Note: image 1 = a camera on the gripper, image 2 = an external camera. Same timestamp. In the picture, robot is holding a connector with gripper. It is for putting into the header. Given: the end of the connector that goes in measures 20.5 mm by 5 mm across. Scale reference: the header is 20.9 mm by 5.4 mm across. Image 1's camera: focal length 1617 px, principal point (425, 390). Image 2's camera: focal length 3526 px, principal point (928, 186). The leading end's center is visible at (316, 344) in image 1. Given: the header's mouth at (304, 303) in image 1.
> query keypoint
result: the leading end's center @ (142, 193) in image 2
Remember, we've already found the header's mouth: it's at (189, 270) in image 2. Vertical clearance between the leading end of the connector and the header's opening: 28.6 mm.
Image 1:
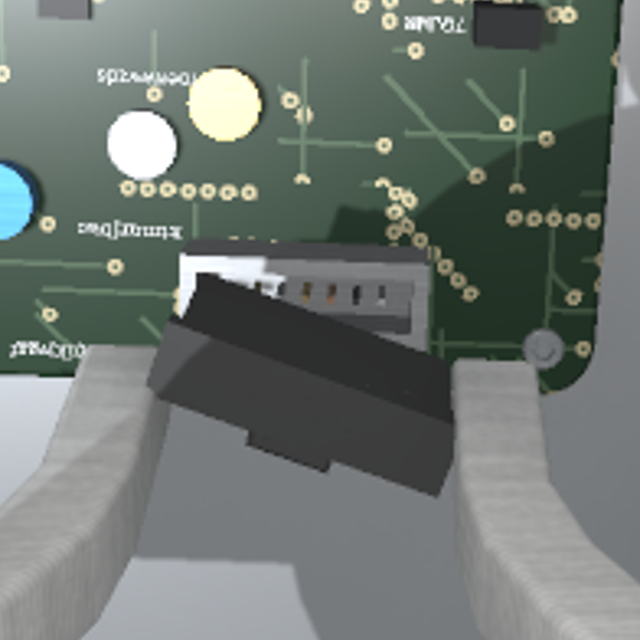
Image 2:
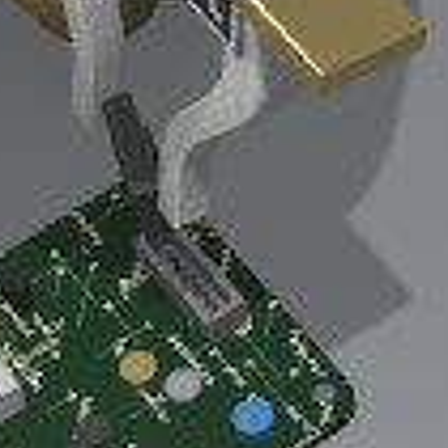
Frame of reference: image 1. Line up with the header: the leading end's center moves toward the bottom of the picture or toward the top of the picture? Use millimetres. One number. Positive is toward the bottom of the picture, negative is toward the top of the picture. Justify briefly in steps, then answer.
Leading end at (316, 344), header at (304, 303)
Gap along the axis ≈ 28.6 mm
Pushed straight in, it lands at (330, 260)
Its miss has a component of 42.9 px toward the top of the picture
Scale that way ≈ 10.1 px/mm
Offset = 42.9 / 10.1 = 4.2 mm
=> 4.2

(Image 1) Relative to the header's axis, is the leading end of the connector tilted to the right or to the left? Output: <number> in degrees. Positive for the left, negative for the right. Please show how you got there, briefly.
Leading end at (316, 344)
10 mm back along its center line: (309, 382)
If it were straight, that would be at (309, 382)
The difference has a component of 0.0 px to the right
At about 13.59 px/mm, that's 0.0 / 13.59 = 0.0 mm
Its tail end leans asin(0.0 / 10) = 0° that way
=> 0

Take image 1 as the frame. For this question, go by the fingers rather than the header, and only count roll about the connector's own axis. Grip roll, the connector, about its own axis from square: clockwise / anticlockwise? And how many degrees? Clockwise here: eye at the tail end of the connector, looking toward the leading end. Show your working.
Across its leading end, its midline runs from (193, 299) to (436, 387)
Square in the fingers, that would run from (186, 338) to (444, 349)
So it's rolled about 19° clockwise
=> 19° clockwise

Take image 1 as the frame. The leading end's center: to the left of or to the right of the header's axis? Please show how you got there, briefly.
Leading end at (316, 344), header at (304, 303)
Gap along the axis ≈ 28.6 mm
Pushed straight in, it lands at (330, 260)
Its miss has a component of 26.7 px to the right
Scale that way ≈ 10.35 px/mm
Offset = 26.7 / 10.35 = 2.6 mm
=> Right

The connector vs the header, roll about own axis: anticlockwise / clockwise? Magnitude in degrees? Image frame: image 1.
19° clockwise
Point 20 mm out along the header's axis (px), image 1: (291, 363)
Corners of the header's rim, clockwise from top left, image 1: (196, 271), (412, 280), (410, 334), (196, 325)
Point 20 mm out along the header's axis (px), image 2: (176, 214)
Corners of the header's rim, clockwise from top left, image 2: (145, 241), (169, 226), (233, 299), (209, 315)
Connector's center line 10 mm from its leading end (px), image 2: (135, 163)
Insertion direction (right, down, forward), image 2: [-0.06, 0.54, 0.84]
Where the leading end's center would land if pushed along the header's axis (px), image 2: (162, 274)
